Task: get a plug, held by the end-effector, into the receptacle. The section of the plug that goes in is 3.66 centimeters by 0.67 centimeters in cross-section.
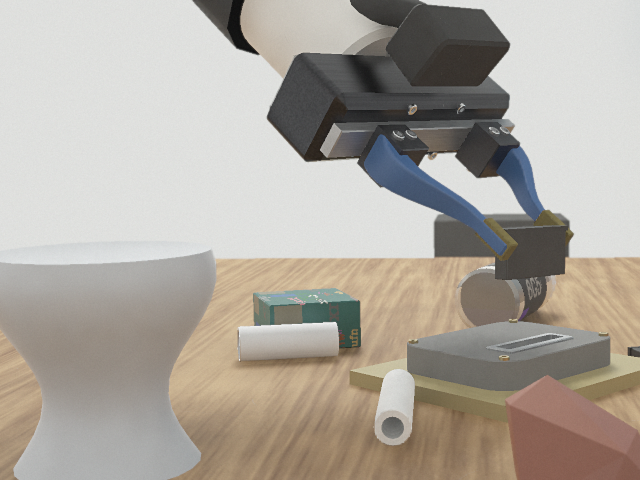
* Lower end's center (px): [530, 276]
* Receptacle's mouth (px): [530, 341]
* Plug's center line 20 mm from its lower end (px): [531, 227]
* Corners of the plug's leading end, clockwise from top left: [494, 279], [553, 273], [565, 274], [506, 280]
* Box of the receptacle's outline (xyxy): [495, 334, 564, 349]
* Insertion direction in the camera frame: [0.02, 1.00, 0.10]
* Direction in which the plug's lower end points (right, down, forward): [0.00, 1.00, 0.07]
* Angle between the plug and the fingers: 51°
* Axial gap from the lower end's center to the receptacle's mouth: 0.0278 m
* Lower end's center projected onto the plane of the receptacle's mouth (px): [530, 343]
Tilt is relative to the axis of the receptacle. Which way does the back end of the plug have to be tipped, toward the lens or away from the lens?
Toward the lens
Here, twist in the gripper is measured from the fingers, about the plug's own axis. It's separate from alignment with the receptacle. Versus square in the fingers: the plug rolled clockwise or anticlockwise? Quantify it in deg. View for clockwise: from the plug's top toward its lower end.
Clockwise, 7°
